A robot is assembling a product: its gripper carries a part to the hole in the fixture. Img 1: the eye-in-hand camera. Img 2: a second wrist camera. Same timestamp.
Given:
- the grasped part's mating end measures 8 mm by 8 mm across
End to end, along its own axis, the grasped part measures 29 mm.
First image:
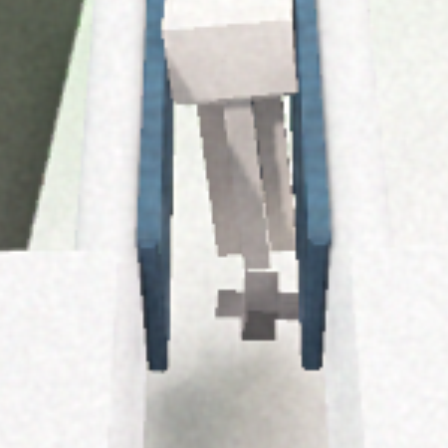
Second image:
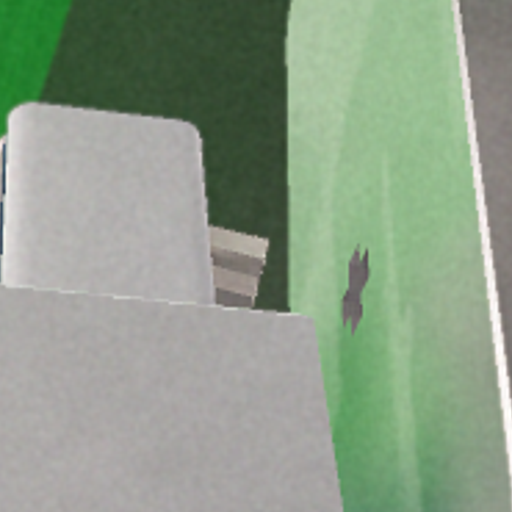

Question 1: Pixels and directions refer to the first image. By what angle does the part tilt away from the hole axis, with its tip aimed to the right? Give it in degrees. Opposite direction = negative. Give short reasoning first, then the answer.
Tip at [257, 245]
20 mm back along its center line: [236, 71]
If it were straight, that would be at [252, 98]
The difference has a component of 15.1 px to the left
At about 10.97 px/mm, that's 15.1 / 10.97 = 1.4 mm
Its tail end leans asin(1.4 / 20) = 4° that way, so its tip points to the right
Answer: +4

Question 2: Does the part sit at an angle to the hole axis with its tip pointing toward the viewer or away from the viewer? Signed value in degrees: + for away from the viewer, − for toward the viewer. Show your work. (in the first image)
If it were straight, the part would be seen about 41° from end-on
It's seen about 54° from end-on
Its tail end leans 54 - 41 = 13° away from the viewer, so its tip points toward the viewer
Answer: -13
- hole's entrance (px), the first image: [259, 305]
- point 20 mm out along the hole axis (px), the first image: [254, 170]
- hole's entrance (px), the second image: [355, 289]
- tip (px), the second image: [259, 277]
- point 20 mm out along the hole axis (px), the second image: [155, 259]
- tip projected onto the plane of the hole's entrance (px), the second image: [355, 291]
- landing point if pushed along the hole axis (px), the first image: [259, 307]

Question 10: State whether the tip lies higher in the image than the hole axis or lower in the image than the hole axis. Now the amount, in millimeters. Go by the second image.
lower, 0.2 mm

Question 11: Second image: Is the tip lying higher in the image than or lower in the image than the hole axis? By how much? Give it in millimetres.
lower, 0.2 mm
